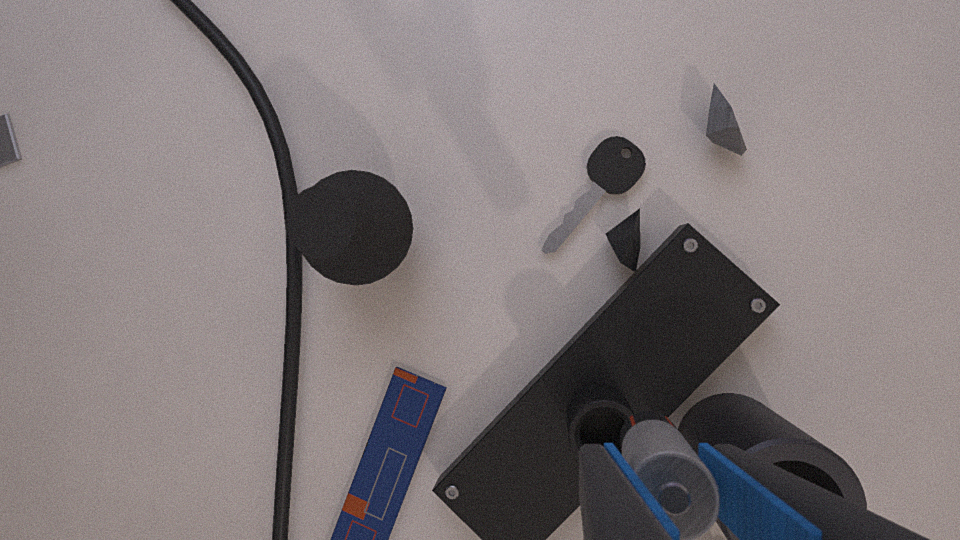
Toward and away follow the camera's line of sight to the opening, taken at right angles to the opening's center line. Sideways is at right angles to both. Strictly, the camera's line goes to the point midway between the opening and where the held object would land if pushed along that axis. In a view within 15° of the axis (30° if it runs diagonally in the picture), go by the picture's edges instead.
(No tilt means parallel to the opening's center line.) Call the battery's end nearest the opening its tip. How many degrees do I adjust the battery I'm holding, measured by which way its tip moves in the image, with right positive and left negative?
-2°
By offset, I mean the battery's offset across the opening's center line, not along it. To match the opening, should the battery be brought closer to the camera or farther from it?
Farther
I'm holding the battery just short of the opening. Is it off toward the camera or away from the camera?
It's off toward the camera.
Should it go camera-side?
No.
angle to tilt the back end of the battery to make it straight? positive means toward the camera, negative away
-9°
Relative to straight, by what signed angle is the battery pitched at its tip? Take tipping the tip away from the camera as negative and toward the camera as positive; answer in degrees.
-9°
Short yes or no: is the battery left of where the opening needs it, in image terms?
No
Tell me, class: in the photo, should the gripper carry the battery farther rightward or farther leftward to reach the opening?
It should carry it farther leftward.
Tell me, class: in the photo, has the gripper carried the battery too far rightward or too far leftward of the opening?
It has carried it too far rightward.
